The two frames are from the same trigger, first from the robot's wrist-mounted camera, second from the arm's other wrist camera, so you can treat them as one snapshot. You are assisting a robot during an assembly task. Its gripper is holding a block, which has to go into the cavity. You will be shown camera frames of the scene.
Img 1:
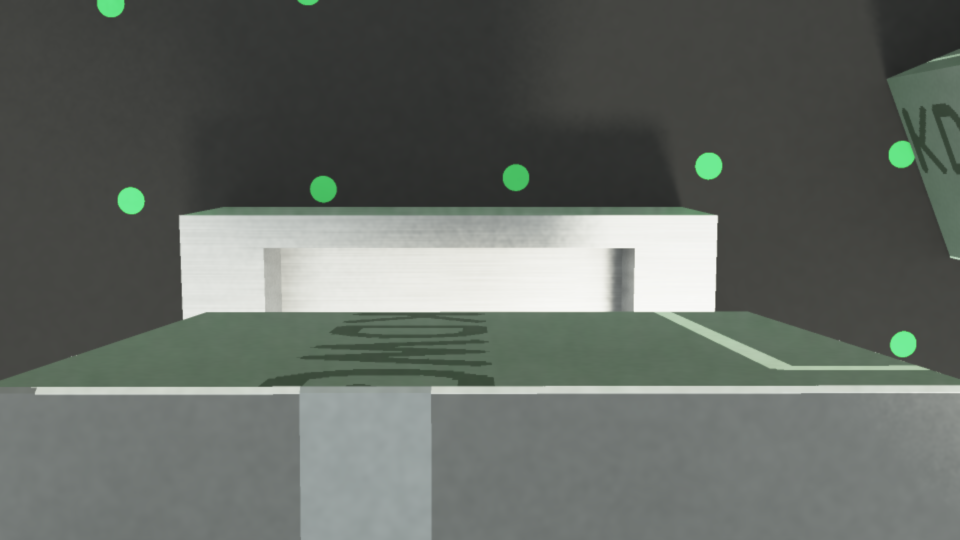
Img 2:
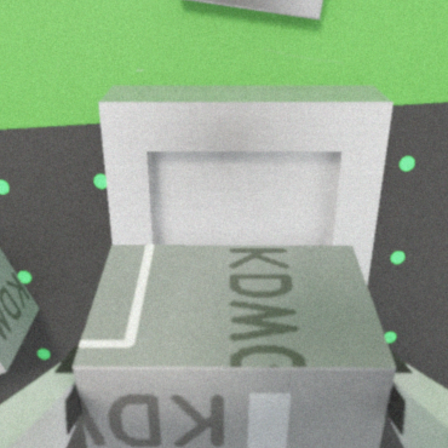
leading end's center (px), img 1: (477, 488)
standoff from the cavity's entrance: 63.4 mm
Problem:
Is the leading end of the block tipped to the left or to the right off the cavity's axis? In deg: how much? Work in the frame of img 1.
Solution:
0°
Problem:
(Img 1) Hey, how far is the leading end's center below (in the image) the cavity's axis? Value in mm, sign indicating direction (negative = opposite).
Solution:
-1.9
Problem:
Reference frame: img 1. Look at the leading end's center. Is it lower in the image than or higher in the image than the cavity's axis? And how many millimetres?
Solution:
1.9 mm higher
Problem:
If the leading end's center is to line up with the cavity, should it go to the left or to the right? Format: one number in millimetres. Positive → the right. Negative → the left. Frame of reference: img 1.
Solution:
-4.8
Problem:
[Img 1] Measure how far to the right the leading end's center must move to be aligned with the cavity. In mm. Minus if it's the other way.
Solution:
-4.8
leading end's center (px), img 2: (231, 310)
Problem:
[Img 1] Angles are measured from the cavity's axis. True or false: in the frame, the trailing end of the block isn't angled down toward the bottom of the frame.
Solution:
True
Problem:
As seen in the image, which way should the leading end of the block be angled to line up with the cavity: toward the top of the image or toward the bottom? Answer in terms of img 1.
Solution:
top
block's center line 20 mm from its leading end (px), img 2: (231, 357)
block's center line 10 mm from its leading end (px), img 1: (478, 516)
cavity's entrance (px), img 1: (449, 374)
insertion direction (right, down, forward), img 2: [0.00, -0.53, 0.85]
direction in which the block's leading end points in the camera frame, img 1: [-0.01, -0.05, 1.00]
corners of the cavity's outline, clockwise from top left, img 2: (146, 151), (342, 151), (329, 273), (154, 273)
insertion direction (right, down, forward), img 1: [0.00, -0.12, 0.99]
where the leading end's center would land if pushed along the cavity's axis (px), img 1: (477, 363)
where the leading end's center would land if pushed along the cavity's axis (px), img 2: (229, 220)
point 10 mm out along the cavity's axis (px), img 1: (448, 387)
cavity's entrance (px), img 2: (243, 215)
